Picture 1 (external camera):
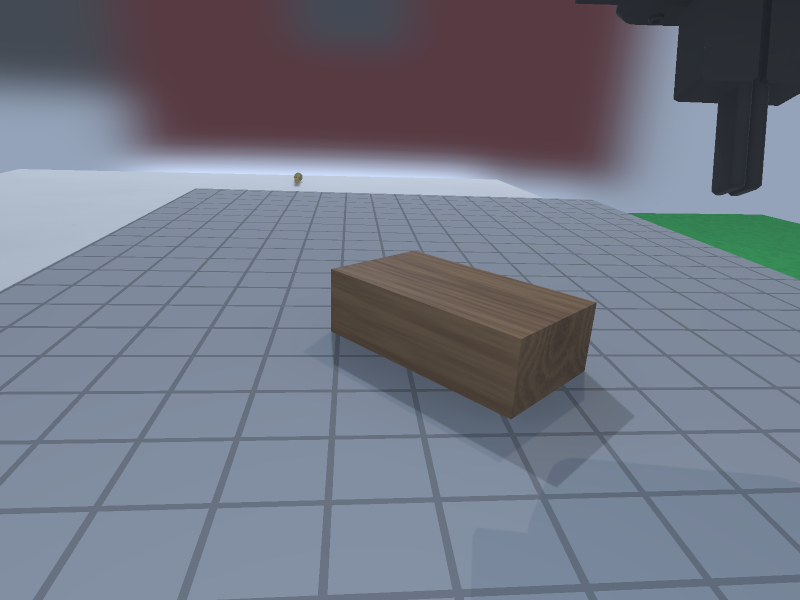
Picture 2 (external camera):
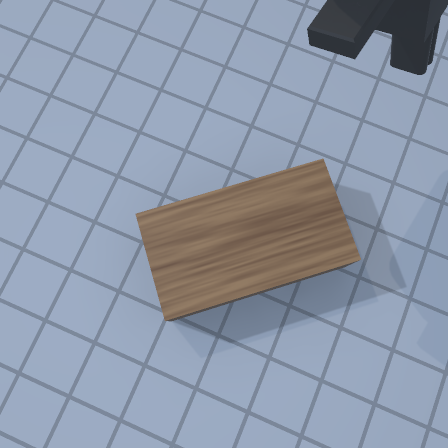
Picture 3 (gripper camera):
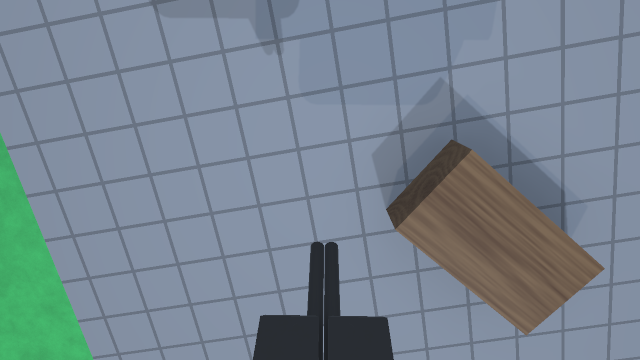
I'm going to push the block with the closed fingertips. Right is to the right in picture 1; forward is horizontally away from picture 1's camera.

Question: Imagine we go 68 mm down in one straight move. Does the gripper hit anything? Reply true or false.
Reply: true
